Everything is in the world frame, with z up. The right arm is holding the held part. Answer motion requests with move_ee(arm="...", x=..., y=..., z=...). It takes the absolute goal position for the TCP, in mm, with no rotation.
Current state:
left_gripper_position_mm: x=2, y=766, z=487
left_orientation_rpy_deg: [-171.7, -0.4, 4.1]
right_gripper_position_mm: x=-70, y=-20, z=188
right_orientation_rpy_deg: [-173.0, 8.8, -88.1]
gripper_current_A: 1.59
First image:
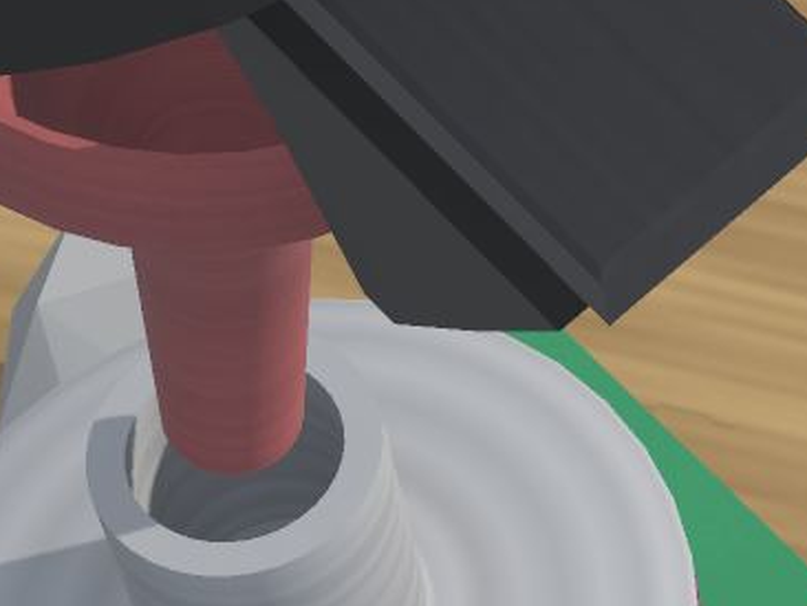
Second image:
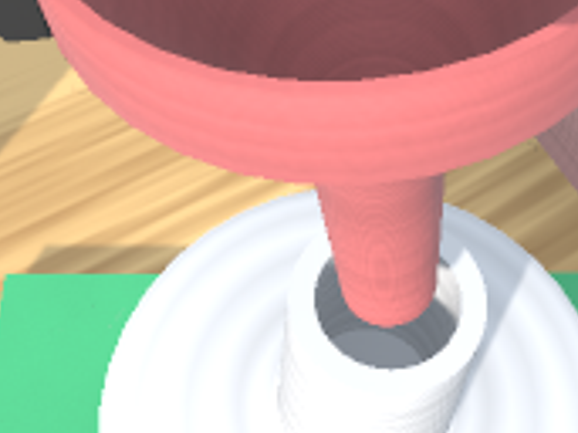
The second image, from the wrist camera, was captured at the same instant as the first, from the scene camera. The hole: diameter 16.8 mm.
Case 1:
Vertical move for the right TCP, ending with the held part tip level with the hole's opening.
move_ee(arm="right", x=-70, y=-20, z=183)

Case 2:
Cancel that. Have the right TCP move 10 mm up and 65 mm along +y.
move_ee(arm="right", x=-70, y=45, z=198)
